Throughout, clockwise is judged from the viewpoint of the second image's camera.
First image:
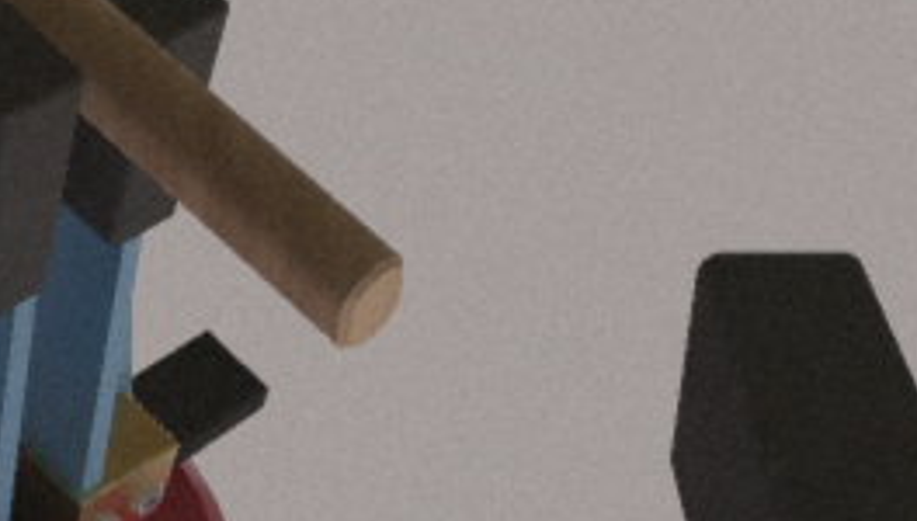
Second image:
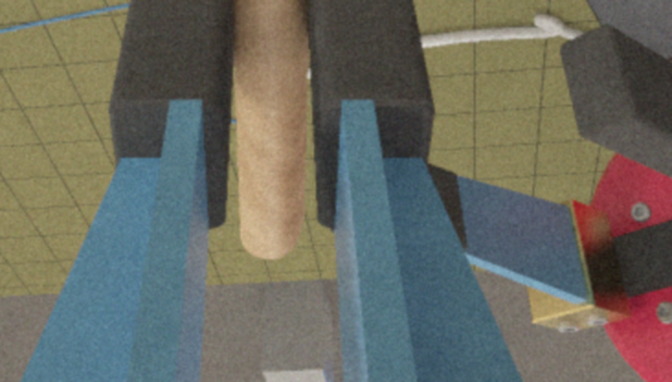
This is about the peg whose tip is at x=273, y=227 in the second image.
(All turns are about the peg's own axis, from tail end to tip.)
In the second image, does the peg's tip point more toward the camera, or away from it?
away
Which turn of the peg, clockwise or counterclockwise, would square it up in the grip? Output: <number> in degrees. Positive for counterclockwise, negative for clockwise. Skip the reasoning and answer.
14
